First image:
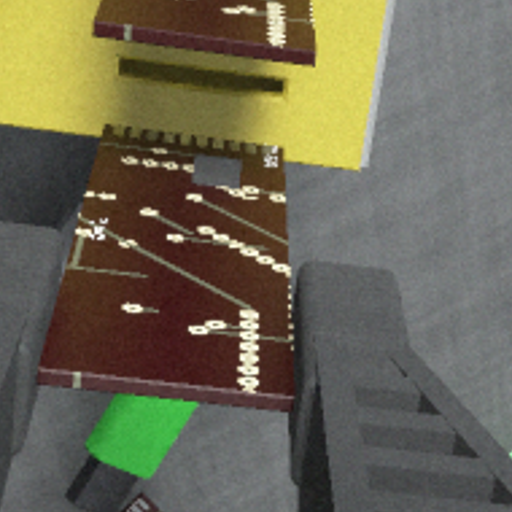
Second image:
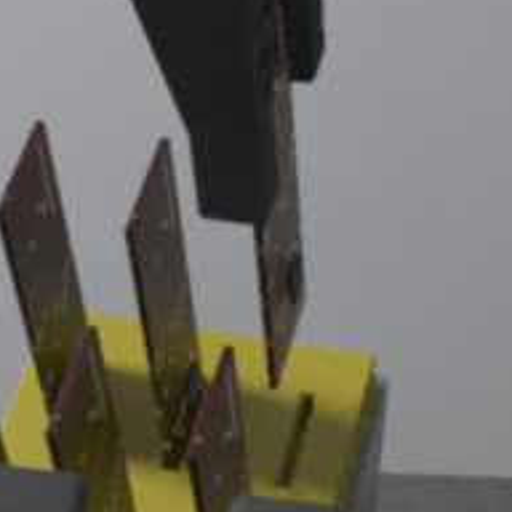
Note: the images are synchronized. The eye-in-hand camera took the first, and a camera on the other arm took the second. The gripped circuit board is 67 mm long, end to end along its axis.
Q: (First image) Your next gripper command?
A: It's lined up and straight, so guide it straight in.
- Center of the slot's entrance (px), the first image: x=201, y=79
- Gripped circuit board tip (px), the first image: x=194, y=141
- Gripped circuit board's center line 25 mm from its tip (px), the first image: x=186, y=214
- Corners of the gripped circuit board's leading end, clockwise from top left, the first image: x=104, y=123, x=283, y=146, x=281, y=158, x=103, y=135
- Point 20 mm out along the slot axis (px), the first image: x=196, y=124
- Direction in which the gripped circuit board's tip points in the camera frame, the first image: [-0.06, -0.43, 0.90]
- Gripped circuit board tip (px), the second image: x=287, y=343
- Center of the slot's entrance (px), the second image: x=296, y=438
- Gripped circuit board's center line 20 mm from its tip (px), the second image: x=281, y=262
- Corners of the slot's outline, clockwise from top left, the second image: x=303, y=391, x=315, y=393, x=288, y=487, x=275, y=485
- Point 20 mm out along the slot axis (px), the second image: x=290, y=369
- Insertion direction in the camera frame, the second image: [0.02, 0.55, 0.84]
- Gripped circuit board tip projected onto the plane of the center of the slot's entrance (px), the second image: x=295, y=438
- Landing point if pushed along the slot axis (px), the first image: x=201, y=78
